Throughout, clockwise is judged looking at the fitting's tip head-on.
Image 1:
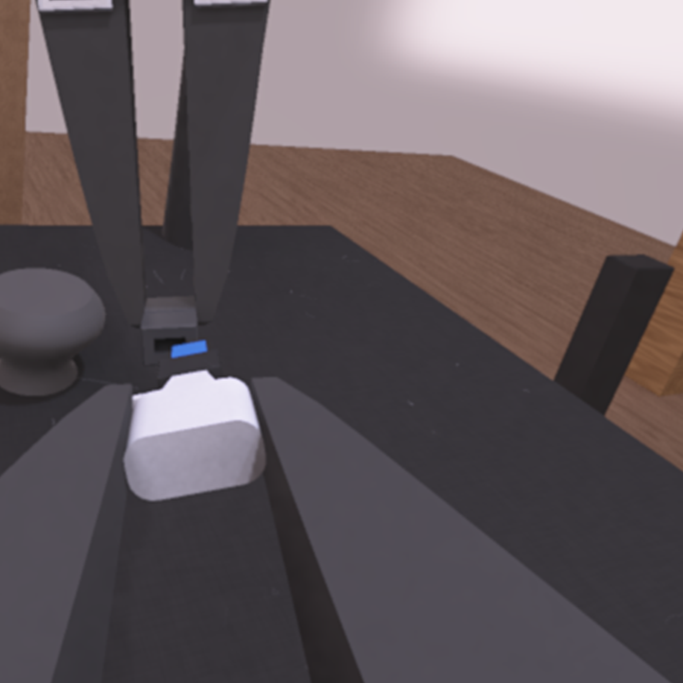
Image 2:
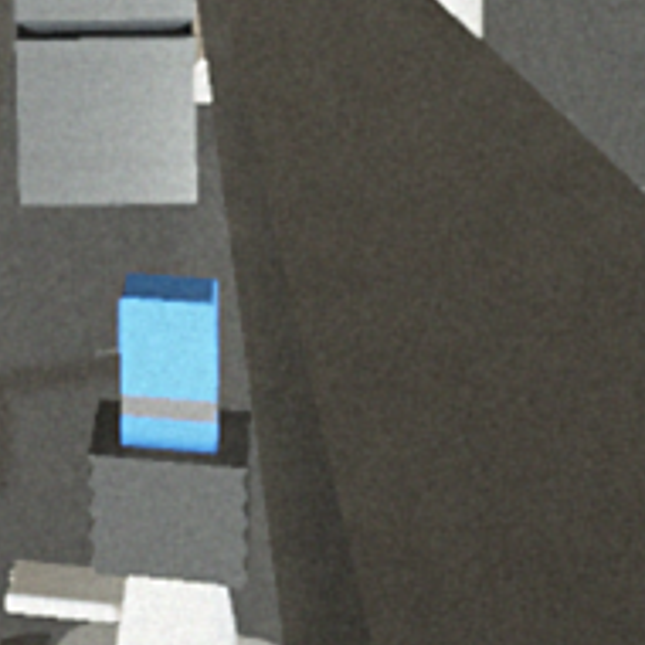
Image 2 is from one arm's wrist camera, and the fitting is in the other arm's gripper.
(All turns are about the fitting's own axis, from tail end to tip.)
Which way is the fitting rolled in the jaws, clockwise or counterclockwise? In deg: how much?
Clockwise, 8 degrees
